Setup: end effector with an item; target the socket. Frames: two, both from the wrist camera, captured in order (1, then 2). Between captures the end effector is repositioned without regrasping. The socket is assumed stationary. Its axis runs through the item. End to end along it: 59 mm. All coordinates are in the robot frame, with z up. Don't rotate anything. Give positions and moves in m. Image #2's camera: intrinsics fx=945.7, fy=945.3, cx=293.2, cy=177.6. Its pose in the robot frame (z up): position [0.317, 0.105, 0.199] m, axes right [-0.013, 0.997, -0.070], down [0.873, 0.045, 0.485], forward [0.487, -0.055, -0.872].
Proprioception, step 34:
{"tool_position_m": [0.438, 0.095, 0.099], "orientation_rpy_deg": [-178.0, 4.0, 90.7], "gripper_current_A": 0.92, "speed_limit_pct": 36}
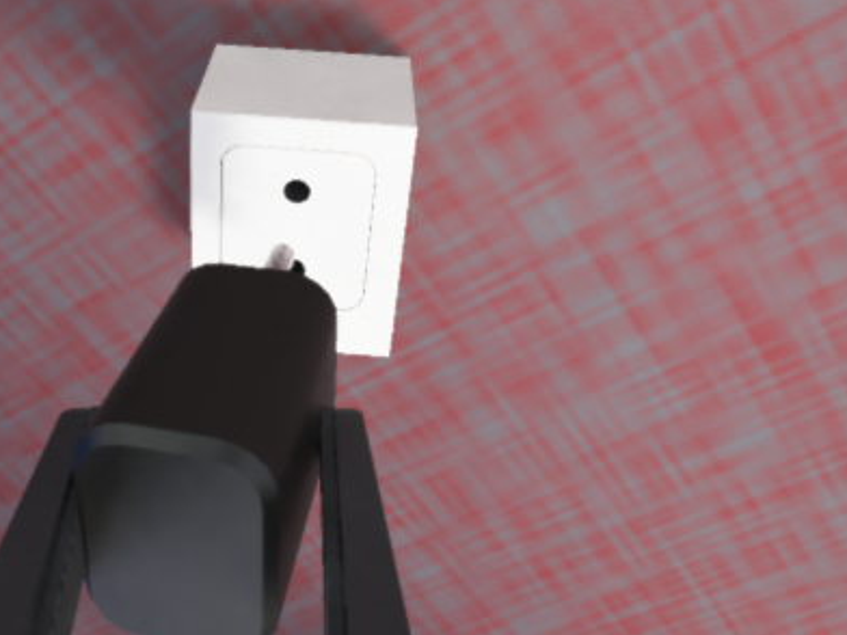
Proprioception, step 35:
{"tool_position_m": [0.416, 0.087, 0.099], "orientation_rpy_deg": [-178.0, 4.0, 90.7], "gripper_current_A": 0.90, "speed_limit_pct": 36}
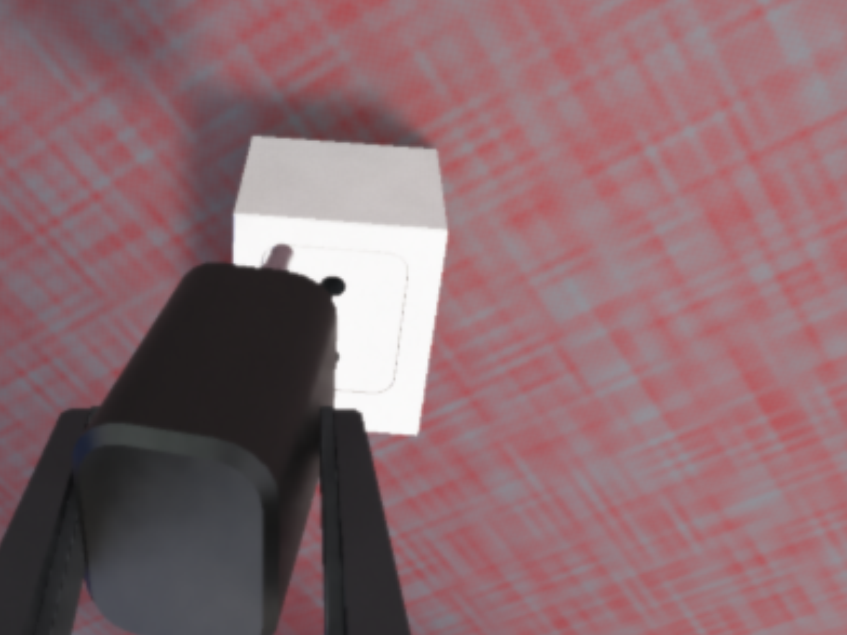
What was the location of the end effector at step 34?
[0.438, 0.095, 0.099]
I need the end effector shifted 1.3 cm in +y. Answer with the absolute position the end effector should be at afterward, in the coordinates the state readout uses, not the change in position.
[0.416, 0.100, 0.099]
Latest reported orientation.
[-178.0, 4.0, 90.7]
